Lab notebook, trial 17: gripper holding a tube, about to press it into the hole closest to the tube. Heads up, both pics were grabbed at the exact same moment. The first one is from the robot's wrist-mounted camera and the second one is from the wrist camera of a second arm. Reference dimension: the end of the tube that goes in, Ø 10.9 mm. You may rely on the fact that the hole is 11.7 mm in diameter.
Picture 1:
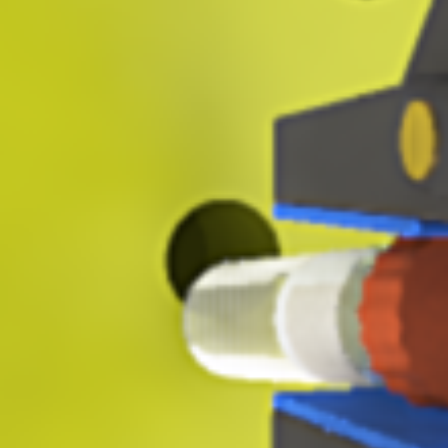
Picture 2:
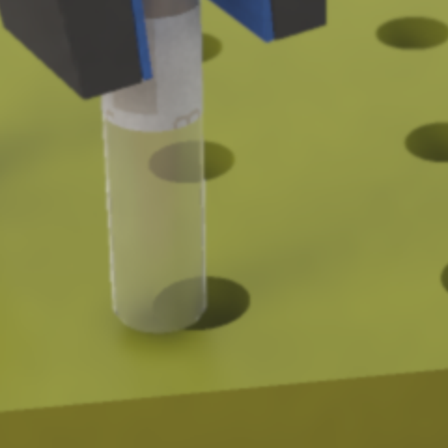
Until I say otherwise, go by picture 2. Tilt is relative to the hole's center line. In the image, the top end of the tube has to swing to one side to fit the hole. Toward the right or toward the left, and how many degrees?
Toward the left, 4°

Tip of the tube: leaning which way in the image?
Left

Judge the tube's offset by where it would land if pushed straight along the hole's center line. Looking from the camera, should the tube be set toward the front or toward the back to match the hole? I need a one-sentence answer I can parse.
It should be set toward the back.

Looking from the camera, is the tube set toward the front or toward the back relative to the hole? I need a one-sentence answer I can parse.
It is set toward the front.
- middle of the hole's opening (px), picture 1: [223, 259]
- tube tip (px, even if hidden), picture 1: [235, 319]
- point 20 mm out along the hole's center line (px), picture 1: [296, 267]
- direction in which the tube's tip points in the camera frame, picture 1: [-0.42, 0.10, 0.90]
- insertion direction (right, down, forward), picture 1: [-0.42, 0.03, 0.91]
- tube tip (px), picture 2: [160, 310]
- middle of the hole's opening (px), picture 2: [201, 302]
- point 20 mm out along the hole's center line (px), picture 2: [187, 157]
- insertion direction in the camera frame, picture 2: [-0.01, 0.83, 0.56]
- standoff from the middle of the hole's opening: 1 mm
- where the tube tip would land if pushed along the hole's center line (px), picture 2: [161, 320]
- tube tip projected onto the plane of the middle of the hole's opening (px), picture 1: [230, 318]
